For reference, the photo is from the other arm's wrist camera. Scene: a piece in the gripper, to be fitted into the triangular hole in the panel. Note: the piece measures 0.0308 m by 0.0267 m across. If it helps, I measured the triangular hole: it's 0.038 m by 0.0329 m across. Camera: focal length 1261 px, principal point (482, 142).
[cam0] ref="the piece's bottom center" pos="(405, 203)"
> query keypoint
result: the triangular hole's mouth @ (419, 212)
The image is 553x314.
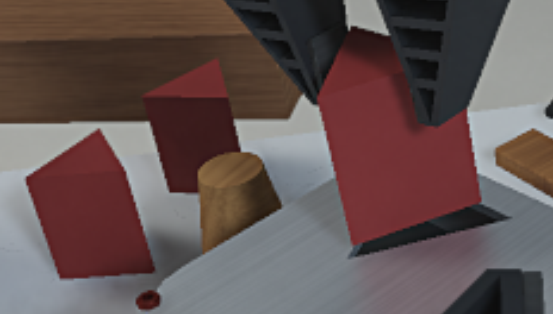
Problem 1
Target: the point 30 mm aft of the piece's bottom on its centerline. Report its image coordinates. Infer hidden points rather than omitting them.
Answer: (382, 91)
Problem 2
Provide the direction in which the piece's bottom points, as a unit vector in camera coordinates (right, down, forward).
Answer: [0.13, 0.83, 0.54]
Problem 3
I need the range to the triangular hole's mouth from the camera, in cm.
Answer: 28.9 cm
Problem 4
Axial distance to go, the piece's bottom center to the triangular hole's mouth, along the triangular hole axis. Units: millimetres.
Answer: 2.7 mm
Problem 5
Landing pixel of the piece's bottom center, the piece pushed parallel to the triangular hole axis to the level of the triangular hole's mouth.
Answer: (406, 213)
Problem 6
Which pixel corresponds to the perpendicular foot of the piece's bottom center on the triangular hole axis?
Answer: (417, 202)
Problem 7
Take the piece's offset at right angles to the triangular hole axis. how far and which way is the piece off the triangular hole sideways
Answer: 2.9 mm left
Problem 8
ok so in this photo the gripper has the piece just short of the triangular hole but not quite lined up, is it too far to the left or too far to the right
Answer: too far to the left
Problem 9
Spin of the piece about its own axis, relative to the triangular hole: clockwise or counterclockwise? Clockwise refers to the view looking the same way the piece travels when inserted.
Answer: counterclockwise
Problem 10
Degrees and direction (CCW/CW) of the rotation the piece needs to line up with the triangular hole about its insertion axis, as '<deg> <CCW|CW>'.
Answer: 6 CW
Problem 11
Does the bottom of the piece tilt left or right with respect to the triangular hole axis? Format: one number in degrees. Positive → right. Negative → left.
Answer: 2
